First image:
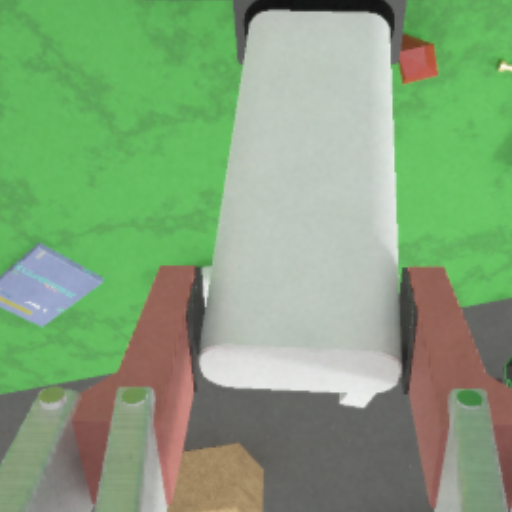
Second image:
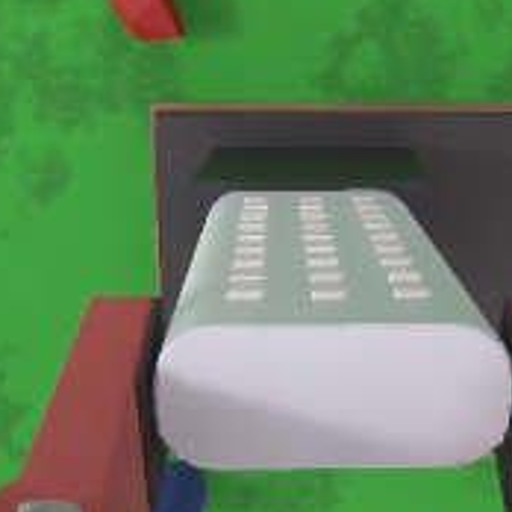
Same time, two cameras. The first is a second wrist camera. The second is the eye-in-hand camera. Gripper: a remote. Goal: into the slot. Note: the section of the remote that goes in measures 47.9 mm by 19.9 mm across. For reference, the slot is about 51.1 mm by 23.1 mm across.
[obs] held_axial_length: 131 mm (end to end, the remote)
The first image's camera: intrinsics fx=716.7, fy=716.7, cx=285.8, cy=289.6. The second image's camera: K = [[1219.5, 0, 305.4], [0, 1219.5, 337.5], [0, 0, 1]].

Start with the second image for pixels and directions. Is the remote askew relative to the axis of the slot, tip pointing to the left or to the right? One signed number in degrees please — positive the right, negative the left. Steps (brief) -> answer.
Tip at (308, 232)
50 mm back along its center line: (315, 275)
If it were straight, that would be at (303, 283)
The difference has a component of 11.7 px to the right
At about 5.08 px/mm, that's 11.7 / 5.08 = 2.3 mm
Its back end leans asin(2.3 / 50) = 3° that way, so its tip points to the left
Answer: -3
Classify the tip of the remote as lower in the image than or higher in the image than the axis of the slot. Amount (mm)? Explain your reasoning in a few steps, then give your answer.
Tip at (308, 232), slot at (308, 242)
Gap along the axis ≈ 1.4 mm
Pushed straight in, it lands at (308, 231)
Its miss has a component of 10.9 px toward the top of the picture
Scale that way ≈ 4.13 px/mm
Offset = 10.9 / 4.13 = 2.6 mm
Answer: Higher, 2.6 mm
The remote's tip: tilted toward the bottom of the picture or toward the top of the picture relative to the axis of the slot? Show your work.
Tip at (308, 232)
50 mm back along its center line: (315, 275)
If it were straight, that would be at (303, 283)
The difference has a component of 8.6 px toward the top of the picture
At about 4.94 px/mm, that's 8.6 / 4.94 = 1.7 mm
Its back end leans asin(1.7 / 50) = 2° that way, so its tip points toward the bottom of the picture
Answer: Down
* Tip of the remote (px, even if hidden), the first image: (318, 36)
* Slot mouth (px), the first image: (319, 27)
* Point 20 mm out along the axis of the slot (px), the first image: (319, 62)
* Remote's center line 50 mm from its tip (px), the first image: (312, 136)
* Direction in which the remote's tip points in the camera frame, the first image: [0.06, -0.81, 0.58]
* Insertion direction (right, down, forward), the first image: [0.02, -0.79, 0.61]
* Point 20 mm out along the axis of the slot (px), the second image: (307, 261)
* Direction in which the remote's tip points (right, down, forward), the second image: [-0.02, -0.25, 0.97]
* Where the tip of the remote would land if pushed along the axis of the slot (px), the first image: (318, 34)
